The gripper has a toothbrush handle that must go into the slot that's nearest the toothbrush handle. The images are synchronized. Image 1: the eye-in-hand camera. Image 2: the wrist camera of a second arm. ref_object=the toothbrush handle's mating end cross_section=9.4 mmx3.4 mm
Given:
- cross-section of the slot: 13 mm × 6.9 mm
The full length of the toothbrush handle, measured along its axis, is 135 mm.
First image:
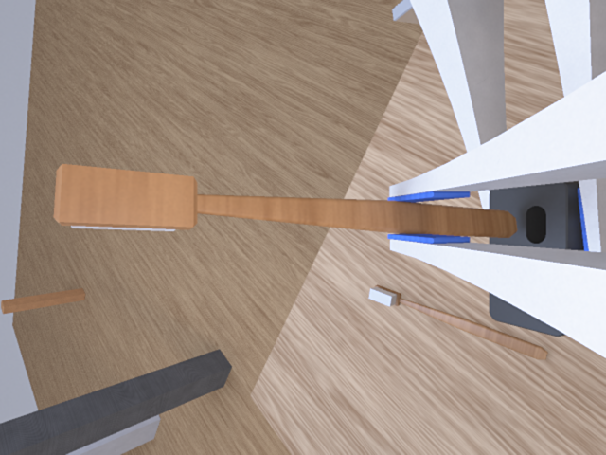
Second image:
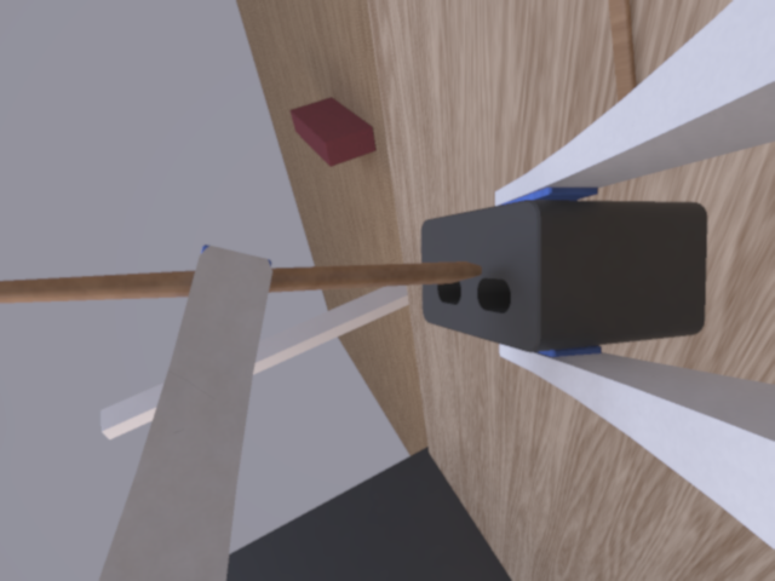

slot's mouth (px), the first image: (535, 224)
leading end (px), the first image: (513, 224)
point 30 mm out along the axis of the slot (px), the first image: (475, 226)
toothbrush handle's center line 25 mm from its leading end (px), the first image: (463, 221)
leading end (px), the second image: (474, 271)
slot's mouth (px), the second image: (492, 295)
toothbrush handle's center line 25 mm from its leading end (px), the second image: (356, 276)
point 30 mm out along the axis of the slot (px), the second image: (351, 303)
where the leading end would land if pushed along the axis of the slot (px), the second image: (492, 271)
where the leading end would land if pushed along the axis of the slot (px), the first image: (521, 224)

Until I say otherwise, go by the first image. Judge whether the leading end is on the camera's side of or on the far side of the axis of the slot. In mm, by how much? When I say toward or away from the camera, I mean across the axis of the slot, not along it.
5 mm to the far side

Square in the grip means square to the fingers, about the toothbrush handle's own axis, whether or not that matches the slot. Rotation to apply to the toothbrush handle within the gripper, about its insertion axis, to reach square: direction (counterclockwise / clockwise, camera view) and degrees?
clockwise, 10.0°

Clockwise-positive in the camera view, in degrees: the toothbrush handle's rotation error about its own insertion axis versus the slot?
-10.0°

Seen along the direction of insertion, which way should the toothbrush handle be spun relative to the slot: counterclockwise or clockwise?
It should be spun clockwise.

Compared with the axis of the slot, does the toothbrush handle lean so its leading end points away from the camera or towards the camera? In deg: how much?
0.1° away
